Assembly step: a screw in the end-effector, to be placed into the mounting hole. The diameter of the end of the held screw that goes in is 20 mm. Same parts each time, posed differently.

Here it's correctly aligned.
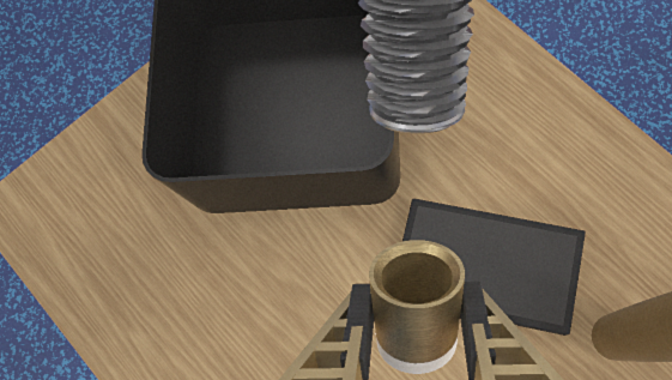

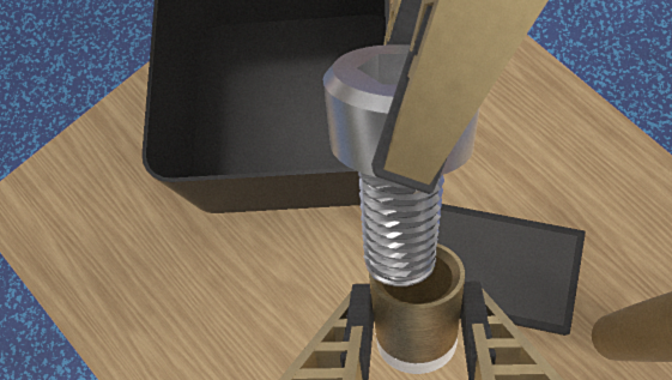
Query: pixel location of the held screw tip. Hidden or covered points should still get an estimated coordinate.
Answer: (399, 262)

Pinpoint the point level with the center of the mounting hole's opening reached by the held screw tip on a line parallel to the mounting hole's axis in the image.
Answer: (400, 270)

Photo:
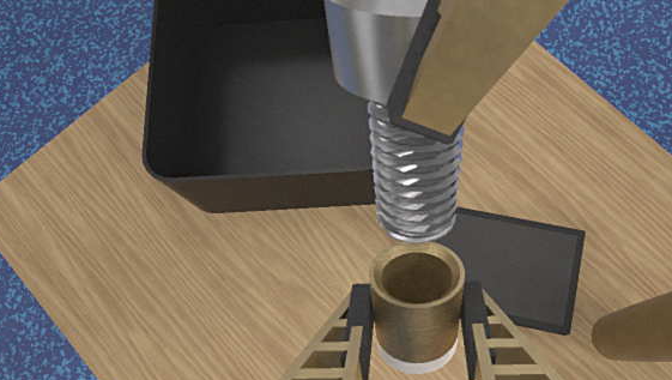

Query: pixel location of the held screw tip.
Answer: (416, 218)

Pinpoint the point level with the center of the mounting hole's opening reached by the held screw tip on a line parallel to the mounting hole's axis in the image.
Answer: (416, 271)

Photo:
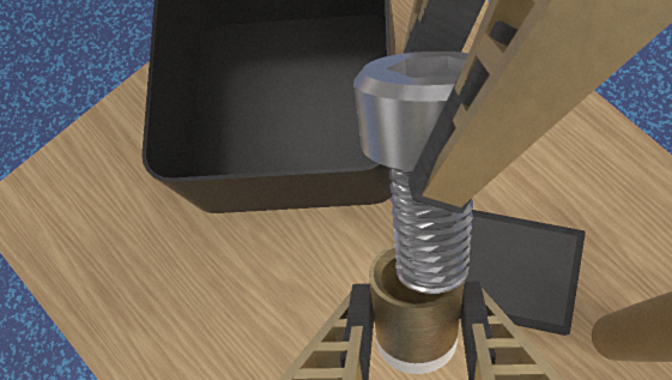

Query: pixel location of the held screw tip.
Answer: (432, 271)

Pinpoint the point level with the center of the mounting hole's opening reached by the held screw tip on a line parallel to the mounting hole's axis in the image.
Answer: (432, 279)

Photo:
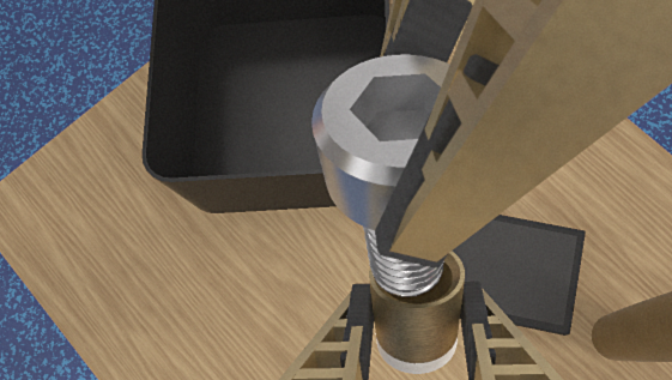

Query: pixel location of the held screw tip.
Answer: (406, 265)

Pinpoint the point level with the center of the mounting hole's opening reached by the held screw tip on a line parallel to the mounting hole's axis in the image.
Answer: (407, 277)

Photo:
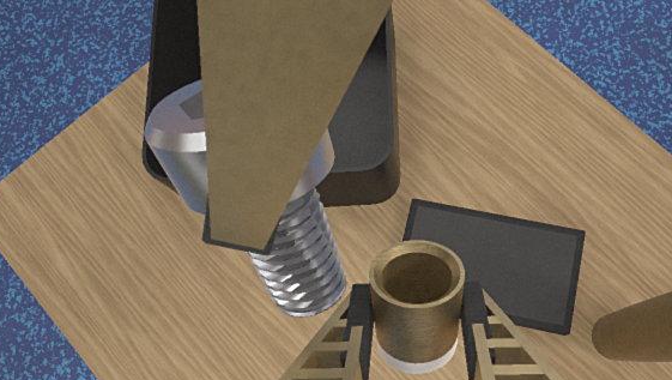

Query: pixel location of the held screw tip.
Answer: (311, 290)

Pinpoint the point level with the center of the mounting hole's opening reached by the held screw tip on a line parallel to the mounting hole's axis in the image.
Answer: (313, 296)

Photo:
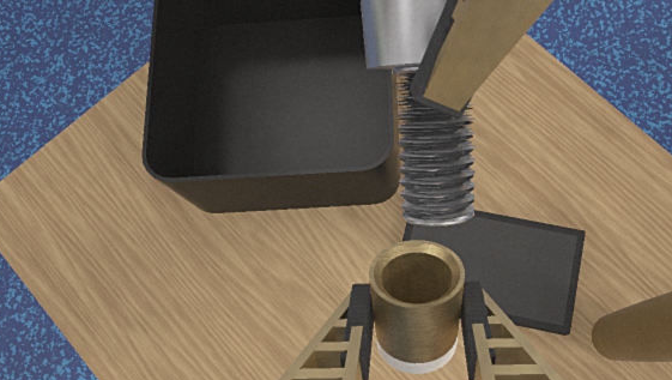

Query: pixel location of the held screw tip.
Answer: (438, 216)

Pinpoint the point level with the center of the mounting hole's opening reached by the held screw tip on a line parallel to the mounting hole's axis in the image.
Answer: (436, 255)
